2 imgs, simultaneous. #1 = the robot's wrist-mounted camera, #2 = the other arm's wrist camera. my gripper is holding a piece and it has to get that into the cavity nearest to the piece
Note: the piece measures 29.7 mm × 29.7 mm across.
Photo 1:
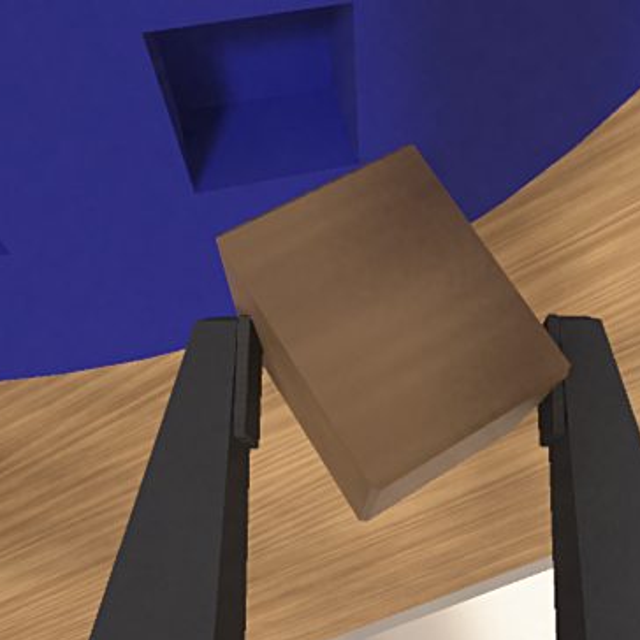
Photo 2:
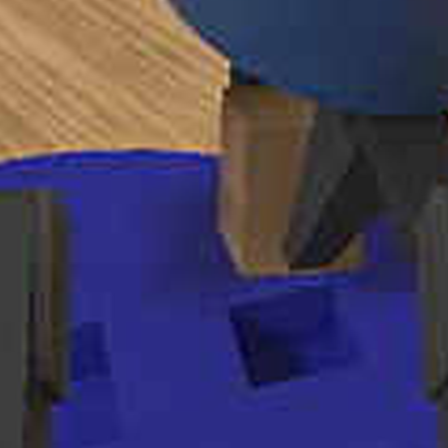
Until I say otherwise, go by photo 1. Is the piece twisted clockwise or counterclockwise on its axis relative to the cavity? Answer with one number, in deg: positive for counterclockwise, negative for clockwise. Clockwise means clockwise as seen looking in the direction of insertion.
0

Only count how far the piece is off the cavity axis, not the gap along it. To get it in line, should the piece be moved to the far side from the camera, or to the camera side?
To the camera side, 1.2 mm.

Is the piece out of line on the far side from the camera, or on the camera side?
On the far side from the camera, 1.2 mm.

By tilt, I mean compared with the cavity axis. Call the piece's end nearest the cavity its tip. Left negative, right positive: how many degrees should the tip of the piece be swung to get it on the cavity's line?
16°

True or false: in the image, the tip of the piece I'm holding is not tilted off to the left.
False

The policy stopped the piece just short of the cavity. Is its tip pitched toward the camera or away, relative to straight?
Its tip is pitched toward the camera.

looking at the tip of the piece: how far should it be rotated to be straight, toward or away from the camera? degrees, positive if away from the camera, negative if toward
+14°

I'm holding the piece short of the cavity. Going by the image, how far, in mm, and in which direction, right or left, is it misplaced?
1.7 mm, right

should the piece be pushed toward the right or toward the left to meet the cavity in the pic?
toward the left

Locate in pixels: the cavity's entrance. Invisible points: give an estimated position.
(265, 107)

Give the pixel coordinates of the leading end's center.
(316, 243)

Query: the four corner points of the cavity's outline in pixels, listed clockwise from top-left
(141, 32), (353, 2), (359, 163), (194, 193)

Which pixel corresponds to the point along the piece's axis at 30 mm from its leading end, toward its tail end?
(424, 406)

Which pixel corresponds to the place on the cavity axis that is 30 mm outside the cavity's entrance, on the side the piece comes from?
(304, 242)

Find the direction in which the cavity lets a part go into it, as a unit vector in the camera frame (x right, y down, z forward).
[-0.28, -0.86, 0.42]

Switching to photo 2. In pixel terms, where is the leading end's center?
(286, 251)

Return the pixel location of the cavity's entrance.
(292, 334)

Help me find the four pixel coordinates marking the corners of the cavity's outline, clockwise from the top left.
(225, 307), (332, 282), (363, 362), (249, 389)

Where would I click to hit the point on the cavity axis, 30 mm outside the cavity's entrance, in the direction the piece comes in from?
(284, 255)

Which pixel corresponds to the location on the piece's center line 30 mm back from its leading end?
(292, 137)

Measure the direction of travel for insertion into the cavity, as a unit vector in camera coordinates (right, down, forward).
[0.09, 0.65, 0.76]

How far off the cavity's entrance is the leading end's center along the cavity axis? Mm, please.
29.7 mm

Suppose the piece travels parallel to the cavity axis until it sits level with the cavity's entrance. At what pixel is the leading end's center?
(294, 328)

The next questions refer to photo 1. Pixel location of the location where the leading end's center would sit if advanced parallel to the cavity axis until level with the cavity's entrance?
(277, 110)

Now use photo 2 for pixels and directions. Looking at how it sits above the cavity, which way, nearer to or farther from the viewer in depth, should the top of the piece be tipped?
Toward the viewer

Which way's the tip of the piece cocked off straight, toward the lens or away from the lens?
Toward

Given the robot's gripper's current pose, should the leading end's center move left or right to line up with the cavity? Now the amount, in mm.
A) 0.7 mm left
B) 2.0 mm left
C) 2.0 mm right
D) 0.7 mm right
A

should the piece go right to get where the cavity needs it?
no

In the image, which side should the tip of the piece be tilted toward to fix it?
Right

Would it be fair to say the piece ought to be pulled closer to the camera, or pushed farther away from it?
pulled

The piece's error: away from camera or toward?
Away from the camera.
